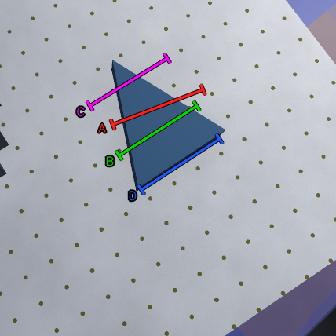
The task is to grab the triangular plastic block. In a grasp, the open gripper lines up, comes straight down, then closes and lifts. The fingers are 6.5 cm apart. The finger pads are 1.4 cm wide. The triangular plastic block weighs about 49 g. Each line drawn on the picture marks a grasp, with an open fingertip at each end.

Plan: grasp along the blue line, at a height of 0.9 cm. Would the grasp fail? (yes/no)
yes
